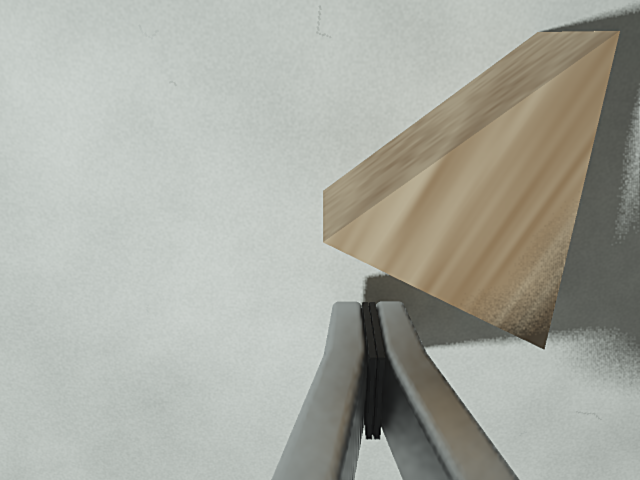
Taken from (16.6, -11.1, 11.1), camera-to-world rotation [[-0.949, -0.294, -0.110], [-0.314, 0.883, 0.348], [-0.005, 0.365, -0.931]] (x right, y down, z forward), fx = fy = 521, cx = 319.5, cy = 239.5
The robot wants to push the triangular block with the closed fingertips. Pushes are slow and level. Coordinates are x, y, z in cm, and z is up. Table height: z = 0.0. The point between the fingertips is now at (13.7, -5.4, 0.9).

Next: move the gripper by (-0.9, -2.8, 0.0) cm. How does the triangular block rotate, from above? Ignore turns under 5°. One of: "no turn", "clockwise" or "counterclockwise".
counterclockwise

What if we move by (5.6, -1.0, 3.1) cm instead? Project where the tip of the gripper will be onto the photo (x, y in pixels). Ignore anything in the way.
(62, 294)
